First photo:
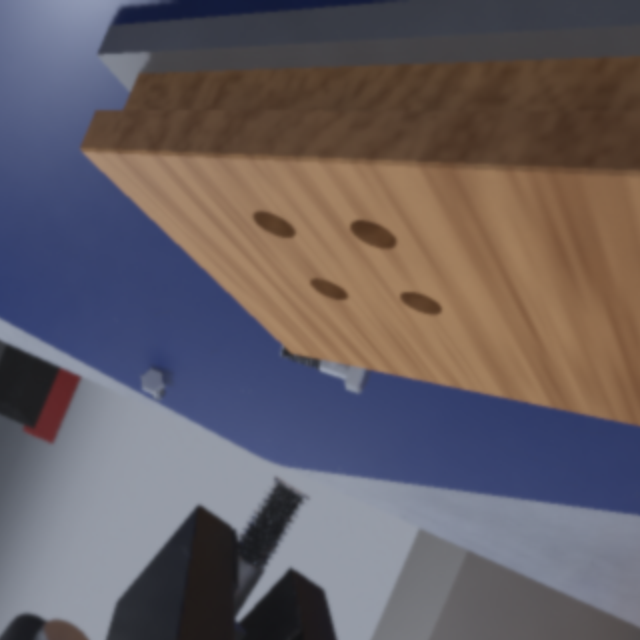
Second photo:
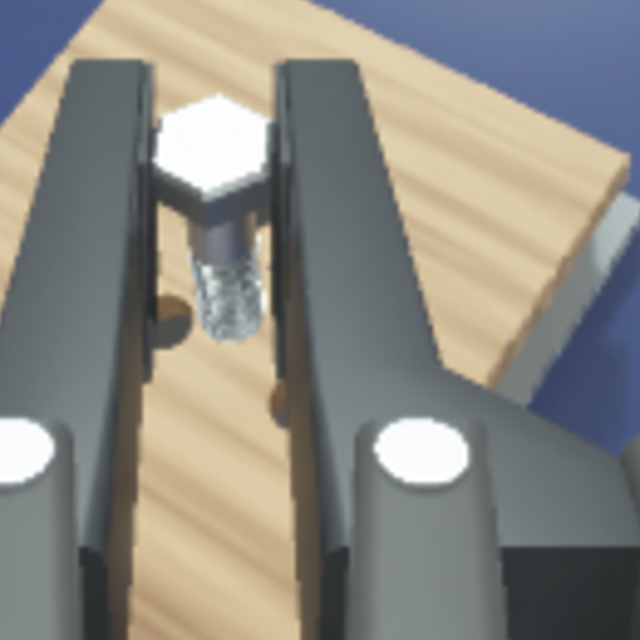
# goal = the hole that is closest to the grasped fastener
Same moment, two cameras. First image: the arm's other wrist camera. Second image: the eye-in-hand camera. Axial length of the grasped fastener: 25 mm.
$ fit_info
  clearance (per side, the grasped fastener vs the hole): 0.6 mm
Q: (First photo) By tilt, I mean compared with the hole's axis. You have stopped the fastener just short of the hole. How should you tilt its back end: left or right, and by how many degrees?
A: Right, 8.4°
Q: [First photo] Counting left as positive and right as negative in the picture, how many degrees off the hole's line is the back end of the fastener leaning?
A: 8.4°
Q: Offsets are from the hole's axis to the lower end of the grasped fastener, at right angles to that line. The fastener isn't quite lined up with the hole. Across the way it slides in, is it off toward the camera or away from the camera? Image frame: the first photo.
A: toward
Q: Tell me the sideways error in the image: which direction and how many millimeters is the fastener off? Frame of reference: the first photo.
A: Right, 3.6 mm
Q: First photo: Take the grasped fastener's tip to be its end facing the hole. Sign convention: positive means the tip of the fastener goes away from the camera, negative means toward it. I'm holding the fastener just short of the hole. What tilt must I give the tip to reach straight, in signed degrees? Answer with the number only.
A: 8.1
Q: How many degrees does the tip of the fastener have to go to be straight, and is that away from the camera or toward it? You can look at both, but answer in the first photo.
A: 8.1°, away from the camera
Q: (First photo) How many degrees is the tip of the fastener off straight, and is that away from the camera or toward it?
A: 8.1°, toward the camera
